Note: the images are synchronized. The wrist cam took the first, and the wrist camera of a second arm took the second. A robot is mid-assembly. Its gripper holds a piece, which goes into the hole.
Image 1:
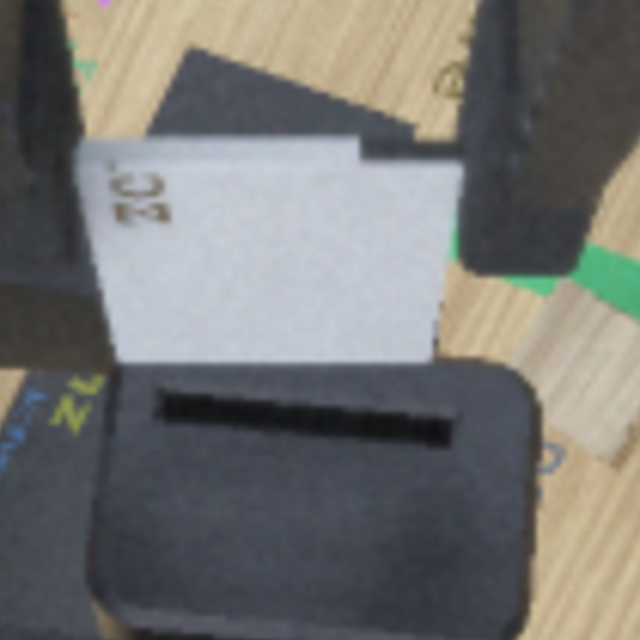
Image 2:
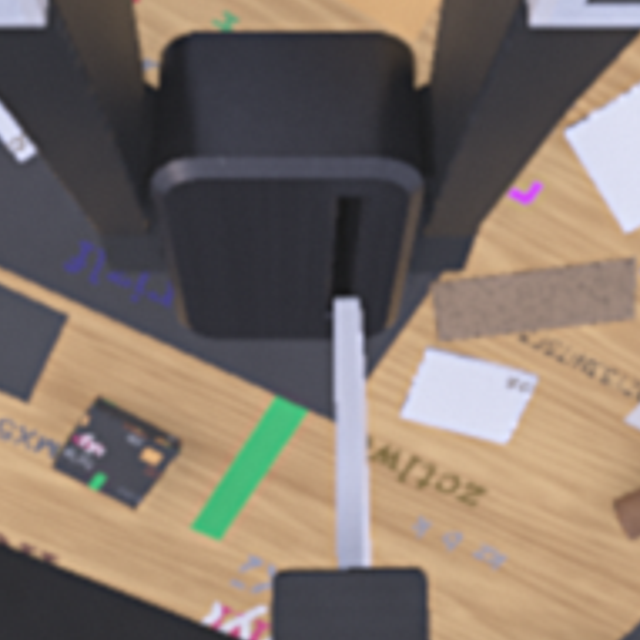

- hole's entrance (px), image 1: (307, 415)
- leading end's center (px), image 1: (274, 351)
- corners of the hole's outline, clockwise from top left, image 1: (164, 388), (454, 415), (452, 442), (160, 415)
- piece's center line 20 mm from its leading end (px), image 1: (271, 237)
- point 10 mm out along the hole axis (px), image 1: (309, 369)
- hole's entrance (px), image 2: (344, 263)
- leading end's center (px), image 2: (352, 356)
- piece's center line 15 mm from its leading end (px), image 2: (354, 500)
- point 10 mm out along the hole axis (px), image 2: (346, 349)
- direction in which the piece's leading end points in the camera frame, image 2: [0.01, -0.92, 0.38]
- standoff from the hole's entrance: 12 mm
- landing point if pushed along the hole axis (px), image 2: (349, 250)
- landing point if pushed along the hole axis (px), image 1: (274, 407)
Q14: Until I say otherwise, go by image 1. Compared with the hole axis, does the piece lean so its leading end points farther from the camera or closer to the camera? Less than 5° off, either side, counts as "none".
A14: none
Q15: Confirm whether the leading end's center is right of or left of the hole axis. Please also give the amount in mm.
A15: 3 mm left
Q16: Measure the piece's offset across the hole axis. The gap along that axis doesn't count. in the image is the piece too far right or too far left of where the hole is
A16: too far left
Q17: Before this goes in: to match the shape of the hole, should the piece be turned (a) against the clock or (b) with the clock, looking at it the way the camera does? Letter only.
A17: b
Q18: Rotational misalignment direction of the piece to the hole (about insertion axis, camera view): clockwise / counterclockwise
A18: counterclockwise
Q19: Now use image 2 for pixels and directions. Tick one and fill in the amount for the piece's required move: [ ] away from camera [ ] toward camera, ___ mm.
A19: Away from camera, 3 mm
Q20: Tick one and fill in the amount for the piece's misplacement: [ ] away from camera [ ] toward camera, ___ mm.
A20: Toward camera, 3 mm
